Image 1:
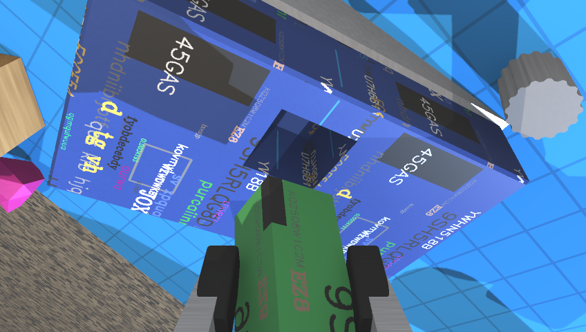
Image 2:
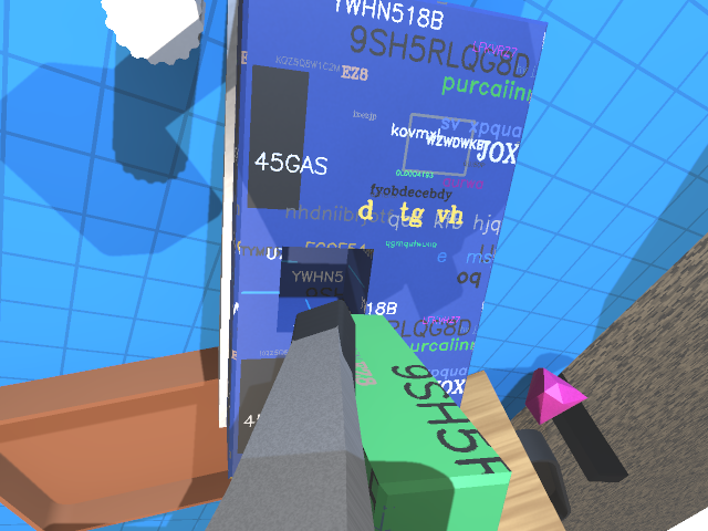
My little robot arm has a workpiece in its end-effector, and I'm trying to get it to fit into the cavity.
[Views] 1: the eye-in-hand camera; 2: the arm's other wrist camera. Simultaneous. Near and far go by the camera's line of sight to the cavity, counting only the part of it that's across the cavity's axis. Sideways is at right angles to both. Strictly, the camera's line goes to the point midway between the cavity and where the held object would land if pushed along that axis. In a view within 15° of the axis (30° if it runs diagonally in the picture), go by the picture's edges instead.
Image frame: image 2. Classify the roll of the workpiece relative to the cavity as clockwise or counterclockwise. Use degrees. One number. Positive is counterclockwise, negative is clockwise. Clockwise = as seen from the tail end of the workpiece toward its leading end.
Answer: -1
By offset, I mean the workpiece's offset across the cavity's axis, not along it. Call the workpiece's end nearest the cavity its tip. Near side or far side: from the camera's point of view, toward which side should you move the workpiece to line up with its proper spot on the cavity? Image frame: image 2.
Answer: Near side
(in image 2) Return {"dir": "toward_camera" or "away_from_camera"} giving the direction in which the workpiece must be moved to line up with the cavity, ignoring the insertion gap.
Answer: {"dir": "toward_camera"}
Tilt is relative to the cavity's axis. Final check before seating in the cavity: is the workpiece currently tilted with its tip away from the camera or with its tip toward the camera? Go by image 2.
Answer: It is tilted with its tip 4° away from the camera.
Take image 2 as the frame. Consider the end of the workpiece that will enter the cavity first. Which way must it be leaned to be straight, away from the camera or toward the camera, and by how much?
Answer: Toward the camera, 4°
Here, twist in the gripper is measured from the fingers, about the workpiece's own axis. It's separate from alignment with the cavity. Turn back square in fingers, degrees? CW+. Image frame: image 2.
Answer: -31°
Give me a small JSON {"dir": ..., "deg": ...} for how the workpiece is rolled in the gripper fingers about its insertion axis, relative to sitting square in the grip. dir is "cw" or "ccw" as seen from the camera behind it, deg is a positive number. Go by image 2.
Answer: {"dir": "cw", "deg": 31}
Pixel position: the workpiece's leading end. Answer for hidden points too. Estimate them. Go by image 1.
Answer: [282, 203]
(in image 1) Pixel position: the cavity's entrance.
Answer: [298, 153]
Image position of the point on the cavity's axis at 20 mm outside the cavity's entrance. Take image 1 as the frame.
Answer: [301, 215]
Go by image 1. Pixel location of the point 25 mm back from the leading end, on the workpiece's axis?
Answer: [292, 310]
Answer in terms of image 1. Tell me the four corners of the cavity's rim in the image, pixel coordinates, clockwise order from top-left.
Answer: [281, 108], [357, 141], [312, 190], [242, 165]
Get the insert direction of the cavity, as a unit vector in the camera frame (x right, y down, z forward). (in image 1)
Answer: [-0.02, -0.73, 0.69]
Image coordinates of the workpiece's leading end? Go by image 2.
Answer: [339, 348]
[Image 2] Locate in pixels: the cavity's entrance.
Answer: [325, 291]
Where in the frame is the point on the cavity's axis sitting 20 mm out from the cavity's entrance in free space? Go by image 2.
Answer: [345, 329]
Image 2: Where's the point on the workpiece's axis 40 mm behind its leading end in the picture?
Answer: [407, 481]
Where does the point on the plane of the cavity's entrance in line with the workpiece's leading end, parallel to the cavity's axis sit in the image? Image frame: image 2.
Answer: [321, 310]
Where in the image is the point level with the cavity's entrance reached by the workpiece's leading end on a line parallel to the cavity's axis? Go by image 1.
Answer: [282, 146]
